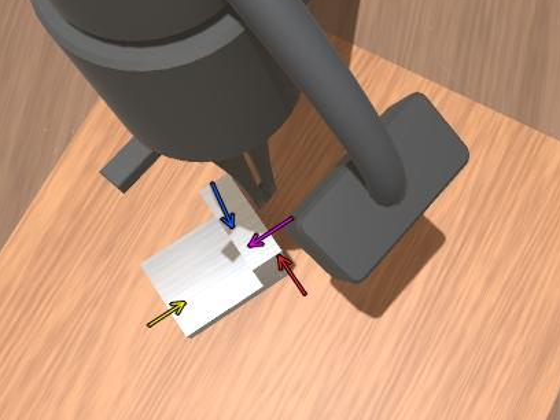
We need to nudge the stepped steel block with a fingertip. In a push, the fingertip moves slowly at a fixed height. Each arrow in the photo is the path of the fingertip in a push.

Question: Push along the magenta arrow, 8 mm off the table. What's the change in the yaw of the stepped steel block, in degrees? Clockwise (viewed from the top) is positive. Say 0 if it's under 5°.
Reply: 0
